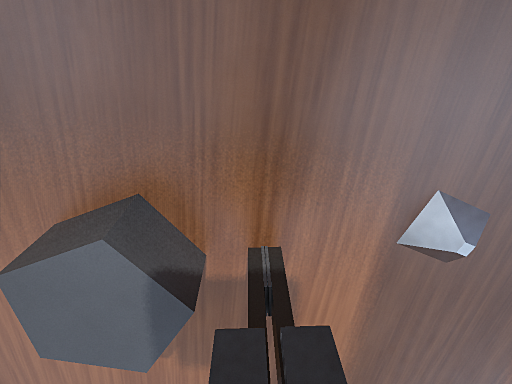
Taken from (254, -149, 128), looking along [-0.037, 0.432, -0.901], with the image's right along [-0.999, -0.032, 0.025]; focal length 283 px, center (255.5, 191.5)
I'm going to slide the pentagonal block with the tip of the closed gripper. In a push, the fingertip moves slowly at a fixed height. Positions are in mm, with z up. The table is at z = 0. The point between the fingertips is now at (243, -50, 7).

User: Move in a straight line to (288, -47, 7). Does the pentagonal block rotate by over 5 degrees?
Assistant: No.

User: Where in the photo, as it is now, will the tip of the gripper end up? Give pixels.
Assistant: (180, 263)

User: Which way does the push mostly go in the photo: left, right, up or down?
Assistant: left

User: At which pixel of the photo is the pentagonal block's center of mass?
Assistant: (116, 284)

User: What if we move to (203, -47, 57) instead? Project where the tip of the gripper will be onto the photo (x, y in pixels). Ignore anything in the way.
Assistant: (373, 352)
